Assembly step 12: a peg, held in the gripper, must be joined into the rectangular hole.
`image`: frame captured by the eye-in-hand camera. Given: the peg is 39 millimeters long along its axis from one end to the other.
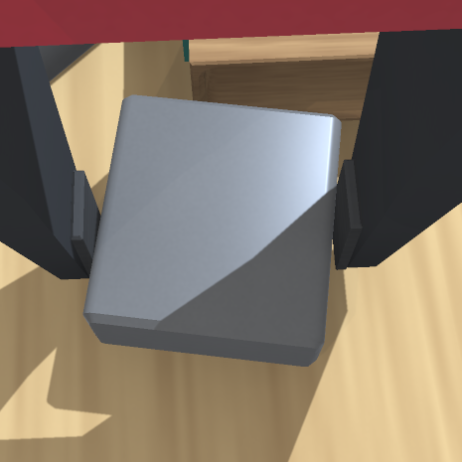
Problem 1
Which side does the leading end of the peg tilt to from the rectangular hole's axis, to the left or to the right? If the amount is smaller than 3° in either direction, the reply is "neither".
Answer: right

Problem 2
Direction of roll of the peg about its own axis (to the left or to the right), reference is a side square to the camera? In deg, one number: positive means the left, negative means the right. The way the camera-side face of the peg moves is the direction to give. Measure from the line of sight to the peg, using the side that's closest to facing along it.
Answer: 3.5

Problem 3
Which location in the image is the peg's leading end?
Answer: (231, 124)

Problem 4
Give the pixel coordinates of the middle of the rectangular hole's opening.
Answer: (313, 93)

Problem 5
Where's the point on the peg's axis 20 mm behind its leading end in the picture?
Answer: (217, 231)

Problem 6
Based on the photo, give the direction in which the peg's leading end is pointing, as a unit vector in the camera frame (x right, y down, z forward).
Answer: [0.12, -0.93, 0.35]

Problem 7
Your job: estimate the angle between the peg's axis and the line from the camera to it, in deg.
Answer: 61.4°

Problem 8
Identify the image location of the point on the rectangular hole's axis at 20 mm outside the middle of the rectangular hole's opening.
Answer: (323, 198)

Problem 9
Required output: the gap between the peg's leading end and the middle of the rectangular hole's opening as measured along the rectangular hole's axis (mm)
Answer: 4.8 mm

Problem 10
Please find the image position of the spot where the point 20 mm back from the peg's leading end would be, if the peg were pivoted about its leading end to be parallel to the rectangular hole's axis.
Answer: (237, 231)

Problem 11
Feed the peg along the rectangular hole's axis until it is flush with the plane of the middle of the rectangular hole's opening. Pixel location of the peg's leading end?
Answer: (230, 99)
